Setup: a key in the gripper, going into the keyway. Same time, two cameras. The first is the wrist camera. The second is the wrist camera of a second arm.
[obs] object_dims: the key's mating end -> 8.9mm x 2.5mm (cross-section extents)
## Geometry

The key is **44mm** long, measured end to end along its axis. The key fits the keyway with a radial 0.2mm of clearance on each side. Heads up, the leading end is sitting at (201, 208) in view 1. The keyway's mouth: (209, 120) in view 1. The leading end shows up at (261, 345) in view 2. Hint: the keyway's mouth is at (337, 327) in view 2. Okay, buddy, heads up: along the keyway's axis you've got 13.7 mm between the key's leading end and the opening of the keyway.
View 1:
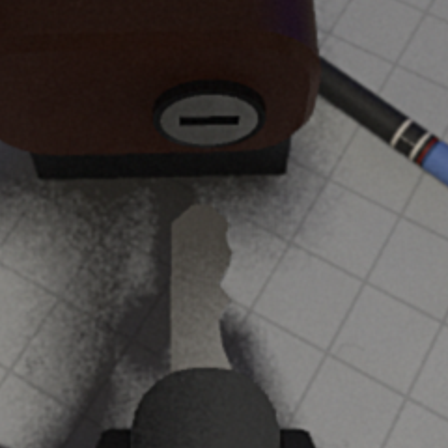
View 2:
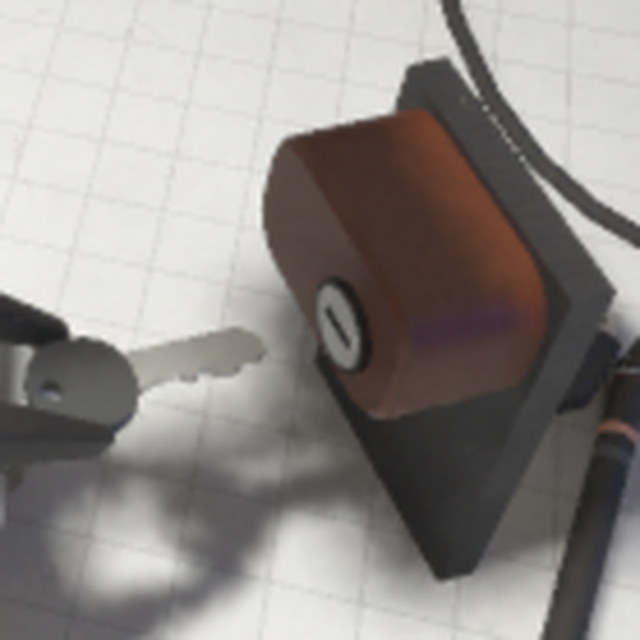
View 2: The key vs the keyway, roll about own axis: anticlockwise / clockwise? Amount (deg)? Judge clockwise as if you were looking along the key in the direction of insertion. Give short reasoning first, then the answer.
Across its leading end, its midline runs from (258, 339) to (264, 351)
Matched to the keyway, that would run from (258, 339) to (264, 351)
So it's rolled about 0°
Answer: 0°

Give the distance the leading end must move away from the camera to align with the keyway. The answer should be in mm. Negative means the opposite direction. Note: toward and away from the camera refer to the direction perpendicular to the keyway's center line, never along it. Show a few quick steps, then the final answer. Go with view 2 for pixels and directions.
View 2: leading end at (261, 345), keyway at (337, 327)
View 1: leading end at (201, 208), keyway at (209, 120)
Let g be the gap along the axis, d the offset away from view 2's camera, and s the offset downward in view 2
s ≈ 0.0 mm
In view 2 it looks 13.7 mm out along the axis: 0.92 g + 0.4 d = 13.7
In view 1 it looks -1.6 mm across the axis (right is positive): -0.54 d + 0.84 s = -1.6
Solving: g = 13.6 mm, d = 3.0 mm
Answer: -3.0
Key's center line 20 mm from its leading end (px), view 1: (203, 338)
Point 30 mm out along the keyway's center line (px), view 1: (215, 307)
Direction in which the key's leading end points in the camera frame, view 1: [-0.02, -0.88, 0.48]
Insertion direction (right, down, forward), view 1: [-0.03, -0.88, 0.48]
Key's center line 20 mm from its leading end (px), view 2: (156, 370)
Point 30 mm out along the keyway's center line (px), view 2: (181, 365)
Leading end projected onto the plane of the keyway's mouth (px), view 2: (331, 328)
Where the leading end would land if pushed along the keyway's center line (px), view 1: (199, 128)
